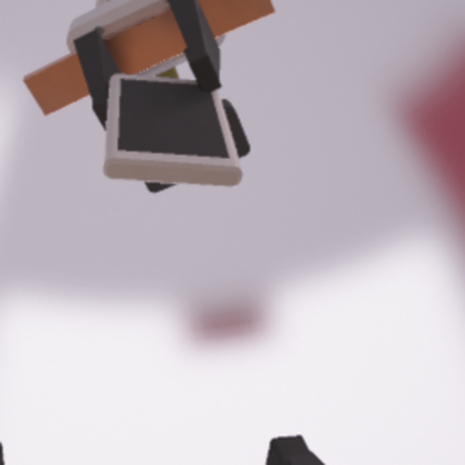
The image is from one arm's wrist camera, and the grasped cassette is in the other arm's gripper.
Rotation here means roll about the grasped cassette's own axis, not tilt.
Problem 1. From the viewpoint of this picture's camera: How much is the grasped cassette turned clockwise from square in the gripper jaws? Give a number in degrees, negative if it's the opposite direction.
31
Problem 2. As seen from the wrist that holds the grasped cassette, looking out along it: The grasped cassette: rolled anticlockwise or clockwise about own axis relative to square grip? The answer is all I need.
anticlockwise
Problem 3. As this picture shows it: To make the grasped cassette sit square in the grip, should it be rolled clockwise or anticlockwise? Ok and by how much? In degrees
anticlockwise, 31 degrees
